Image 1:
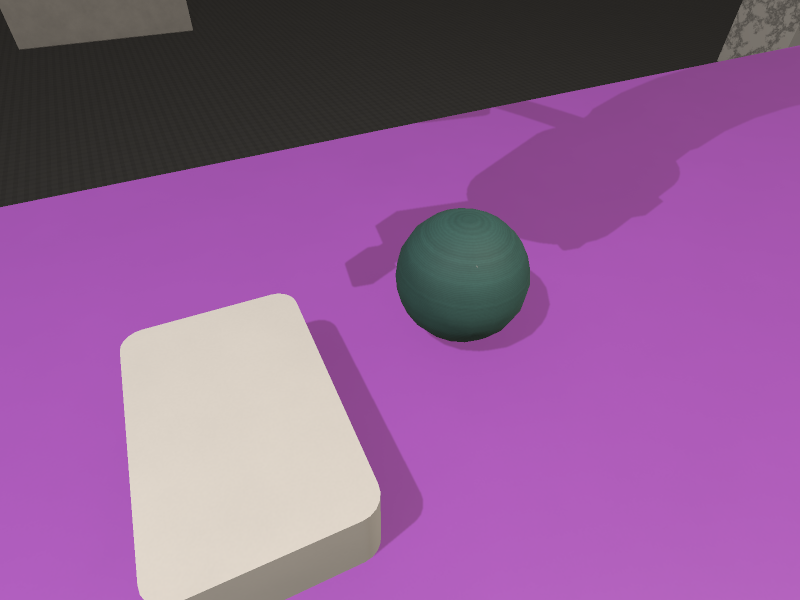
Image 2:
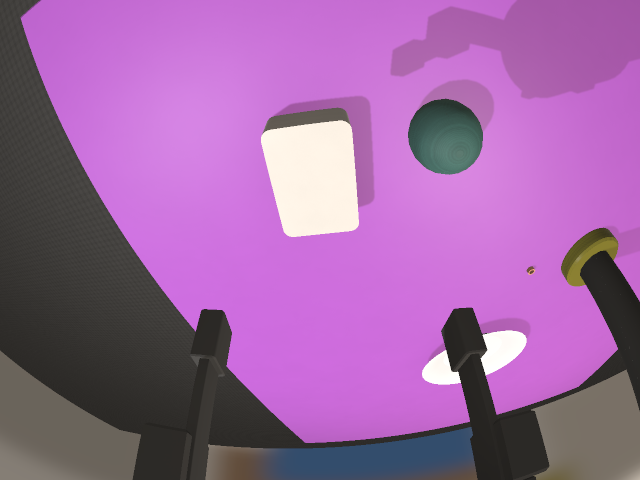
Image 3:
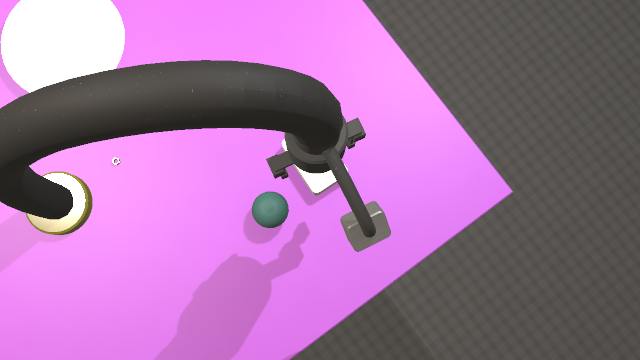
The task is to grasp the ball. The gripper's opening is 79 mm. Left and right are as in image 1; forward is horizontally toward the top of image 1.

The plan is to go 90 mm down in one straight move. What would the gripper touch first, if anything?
Nothing
